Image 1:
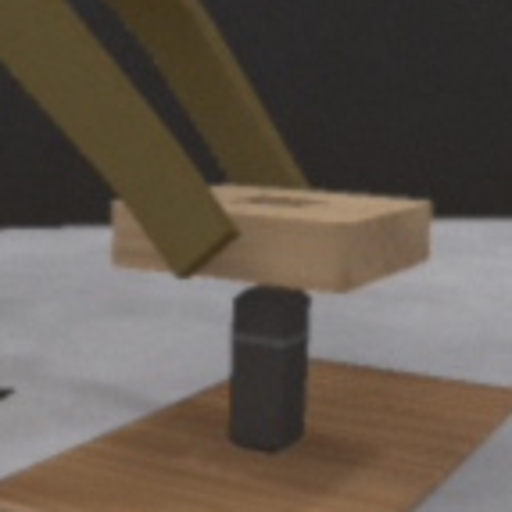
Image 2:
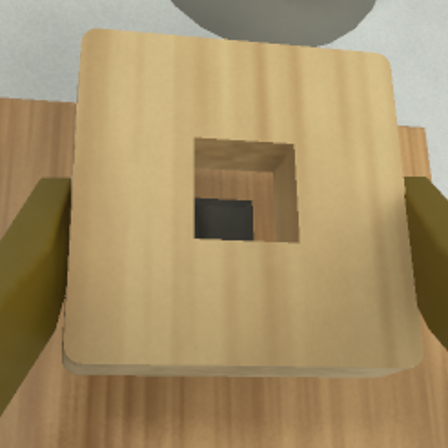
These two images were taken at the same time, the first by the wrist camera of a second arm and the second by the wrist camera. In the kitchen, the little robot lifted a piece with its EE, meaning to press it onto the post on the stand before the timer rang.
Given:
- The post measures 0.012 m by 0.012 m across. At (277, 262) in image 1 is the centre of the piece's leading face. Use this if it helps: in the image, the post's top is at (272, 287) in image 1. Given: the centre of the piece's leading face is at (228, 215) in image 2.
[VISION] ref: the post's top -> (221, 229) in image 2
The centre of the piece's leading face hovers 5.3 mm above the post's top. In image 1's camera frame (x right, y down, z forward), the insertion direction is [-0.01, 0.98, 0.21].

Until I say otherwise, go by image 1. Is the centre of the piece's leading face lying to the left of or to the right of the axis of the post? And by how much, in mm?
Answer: right, 0.8 mm

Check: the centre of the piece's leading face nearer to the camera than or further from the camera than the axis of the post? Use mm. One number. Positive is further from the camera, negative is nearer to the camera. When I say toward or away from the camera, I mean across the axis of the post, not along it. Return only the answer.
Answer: -0.4

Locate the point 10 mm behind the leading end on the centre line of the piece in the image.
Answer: (278, 213)

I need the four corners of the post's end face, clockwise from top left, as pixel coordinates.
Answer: (246, 288), (263, 282), (298, 287), (281, 292)

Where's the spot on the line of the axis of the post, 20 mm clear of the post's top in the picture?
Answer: (275, 189)

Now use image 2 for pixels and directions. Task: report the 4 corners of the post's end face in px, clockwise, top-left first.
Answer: (197, 205), (244, 207), (245, 254), (197, 252)

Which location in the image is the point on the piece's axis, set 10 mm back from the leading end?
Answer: (242, 194)

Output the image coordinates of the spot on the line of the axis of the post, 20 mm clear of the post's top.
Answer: (249, 189)

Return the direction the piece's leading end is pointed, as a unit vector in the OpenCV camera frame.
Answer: [-0.19, 0.39, 0.90]

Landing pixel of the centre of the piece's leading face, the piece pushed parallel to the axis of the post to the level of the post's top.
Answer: (221, 224)

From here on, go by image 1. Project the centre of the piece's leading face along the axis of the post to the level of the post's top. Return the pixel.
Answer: (276, 288)
